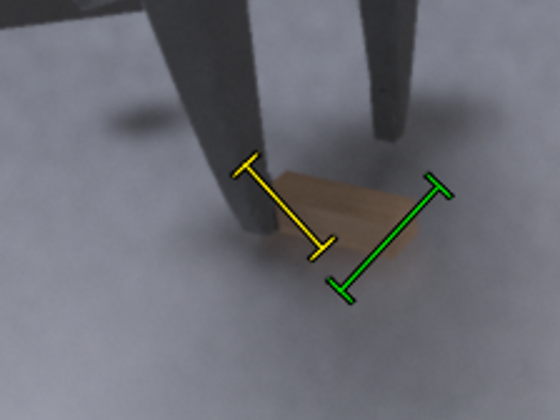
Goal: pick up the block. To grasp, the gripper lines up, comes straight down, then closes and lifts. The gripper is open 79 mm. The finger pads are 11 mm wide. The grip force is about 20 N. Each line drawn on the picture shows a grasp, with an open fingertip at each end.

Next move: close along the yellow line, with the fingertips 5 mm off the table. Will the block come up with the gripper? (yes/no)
no
